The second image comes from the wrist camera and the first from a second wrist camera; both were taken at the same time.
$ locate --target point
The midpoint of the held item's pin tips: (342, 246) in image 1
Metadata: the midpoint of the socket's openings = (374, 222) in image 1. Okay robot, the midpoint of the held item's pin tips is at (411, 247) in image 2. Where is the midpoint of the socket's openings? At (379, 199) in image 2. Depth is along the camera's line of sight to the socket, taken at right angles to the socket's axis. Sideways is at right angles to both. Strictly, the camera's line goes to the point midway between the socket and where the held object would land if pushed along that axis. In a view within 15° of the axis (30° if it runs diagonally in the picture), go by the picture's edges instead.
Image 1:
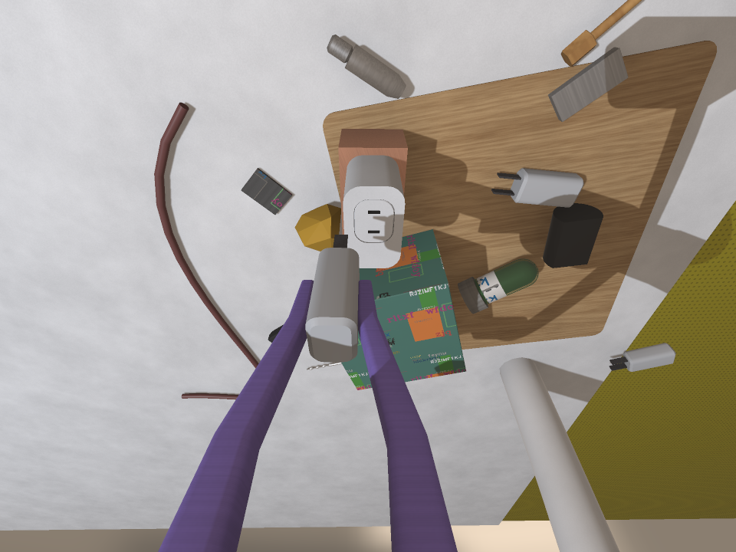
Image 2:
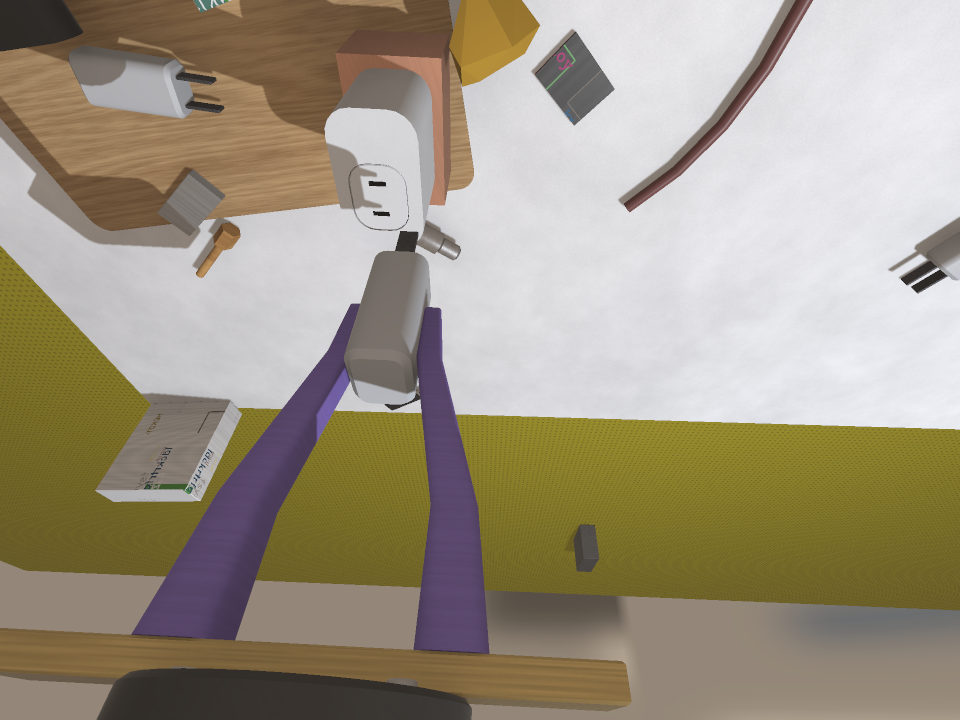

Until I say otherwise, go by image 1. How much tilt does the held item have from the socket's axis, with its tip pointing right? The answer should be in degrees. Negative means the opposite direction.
0.2

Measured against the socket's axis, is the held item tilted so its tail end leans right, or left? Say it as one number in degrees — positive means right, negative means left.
-0.2

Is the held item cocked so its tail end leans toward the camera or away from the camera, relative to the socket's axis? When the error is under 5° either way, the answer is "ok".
ok

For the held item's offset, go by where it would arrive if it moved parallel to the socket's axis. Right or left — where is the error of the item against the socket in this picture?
Left

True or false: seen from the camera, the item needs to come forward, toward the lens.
False

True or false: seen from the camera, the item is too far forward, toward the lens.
True
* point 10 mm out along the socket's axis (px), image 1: (374, 231)
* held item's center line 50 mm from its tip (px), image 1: (334, 319)
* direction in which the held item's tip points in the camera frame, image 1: [0.00, -0.63, 0.78]
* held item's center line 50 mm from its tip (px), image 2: (387, 350)
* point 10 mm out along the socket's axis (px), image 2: (374, 212)
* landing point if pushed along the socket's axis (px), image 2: (420, 207)
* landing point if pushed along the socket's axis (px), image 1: (344, 217)
